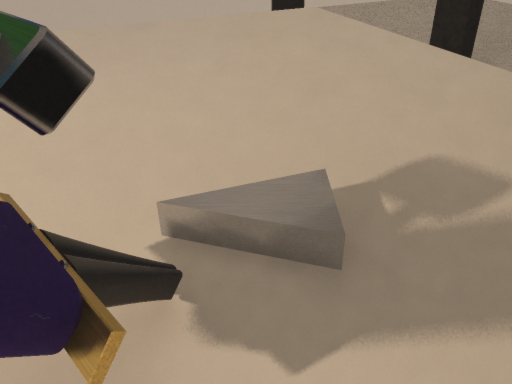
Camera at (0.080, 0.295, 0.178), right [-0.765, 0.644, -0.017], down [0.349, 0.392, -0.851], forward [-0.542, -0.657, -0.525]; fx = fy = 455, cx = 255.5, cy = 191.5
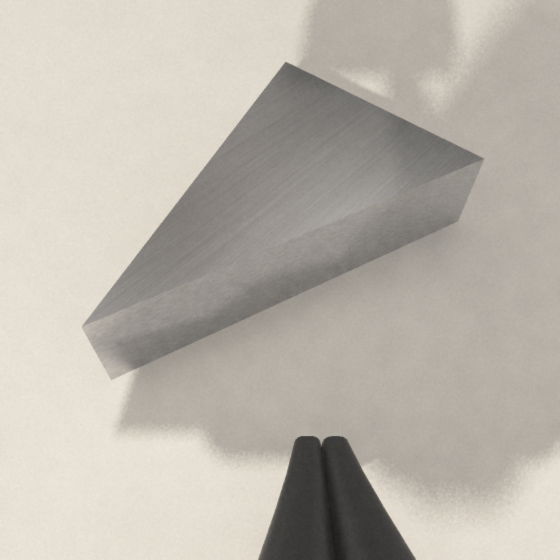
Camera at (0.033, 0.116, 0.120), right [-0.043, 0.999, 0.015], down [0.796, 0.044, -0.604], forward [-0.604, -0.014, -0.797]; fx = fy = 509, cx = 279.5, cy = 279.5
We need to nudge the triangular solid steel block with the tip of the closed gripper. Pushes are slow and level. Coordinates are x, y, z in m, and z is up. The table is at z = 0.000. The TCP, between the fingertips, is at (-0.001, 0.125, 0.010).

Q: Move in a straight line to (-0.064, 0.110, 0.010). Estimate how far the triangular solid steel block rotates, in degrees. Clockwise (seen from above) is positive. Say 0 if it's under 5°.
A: 16

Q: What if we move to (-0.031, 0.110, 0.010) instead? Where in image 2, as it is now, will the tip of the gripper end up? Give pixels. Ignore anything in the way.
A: (260, 342)

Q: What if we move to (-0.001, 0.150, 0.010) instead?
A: (440, 474)
